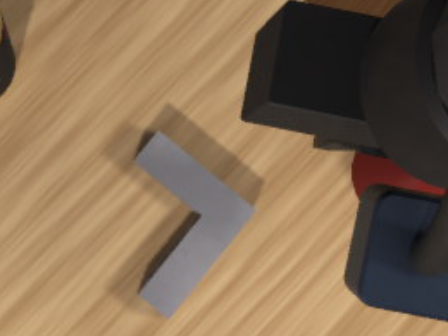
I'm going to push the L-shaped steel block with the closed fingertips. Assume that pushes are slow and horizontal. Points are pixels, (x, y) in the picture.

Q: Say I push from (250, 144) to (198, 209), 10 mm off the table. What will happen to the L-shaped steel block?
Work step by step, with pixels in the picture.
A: In the picture, it goes mostly down.
The center of mass is at (189, 221).
The push's line passes through the center of mass.
Pushing down, through the center of mass, slides it with almost no turn.
Answer: It slides along with almost no turn.
